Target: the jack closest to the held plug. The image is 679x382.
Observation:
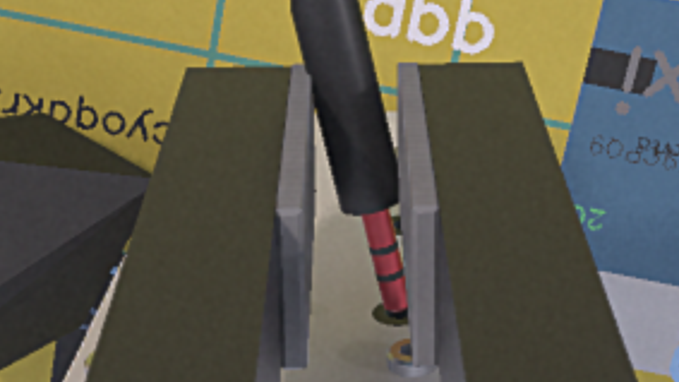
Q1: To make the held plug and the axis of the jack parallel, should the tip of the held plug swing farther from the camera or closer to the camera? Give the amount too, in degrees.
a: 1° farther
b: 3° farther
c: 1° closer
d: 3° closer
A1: b
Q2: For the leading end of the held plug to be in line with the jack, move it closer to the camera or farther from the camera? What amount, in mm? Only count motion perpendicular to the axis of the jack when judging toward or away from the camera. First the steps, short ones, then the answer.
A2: Tip at (398, 306), jack at (400, 312)
Gap along the axis ≈ 2.8 mm
Pushed straight in, it lands at (399, 327)
Its miss has a component of 15.3 px closer to the camera
Scale that way ≈ 3.99 px/mm
Offset = 15.3 / 3.99 = 3.8 mm
Answer: 3.8 mm farther
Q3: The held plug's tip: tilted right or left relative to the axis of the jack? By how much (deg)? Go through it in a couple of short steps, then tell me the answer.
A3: Tip at (398, 306)
30 mm back along its center line: (341, 75)
If it were straight, that would be at (385, 72)
The difference has a component of 43.7 px left
At about 8.68 px/mm, that's 43.7 / 8.68 = 5.0 mm
Its tail end leans asin(5.0 / 30) = 10° that way, so its tip points right
Answer: 10° right
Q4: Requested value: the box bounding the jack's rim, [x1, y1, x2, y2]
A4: [385, 304, 415, 319]
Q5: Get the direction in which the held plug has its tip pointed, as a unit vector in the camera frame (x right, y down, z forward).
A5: [0.22, 0.94, 0.26]
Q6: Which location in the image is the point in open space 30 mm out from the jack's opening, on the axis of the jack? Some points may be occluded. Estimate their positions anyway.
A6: (387, 84)
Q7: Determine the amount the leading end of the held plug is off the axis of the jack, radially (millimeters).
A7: 3.8
